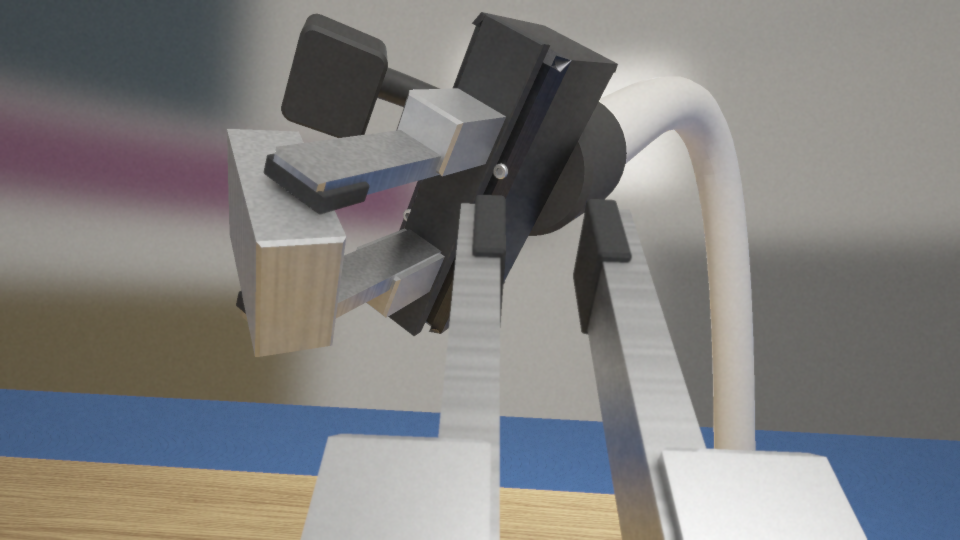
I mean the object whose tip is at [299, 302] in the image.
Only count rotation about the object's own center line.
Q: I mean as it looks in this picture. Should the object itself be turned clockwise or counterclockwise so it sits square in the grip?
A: Clockwise

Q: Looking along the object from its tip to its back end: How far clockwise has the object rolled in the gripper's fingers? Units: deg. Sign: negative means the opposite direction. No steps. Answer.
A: -9

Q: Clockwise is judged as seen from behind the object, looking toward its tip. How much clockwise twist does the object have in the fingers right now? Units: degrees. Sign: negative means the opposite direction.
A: 9
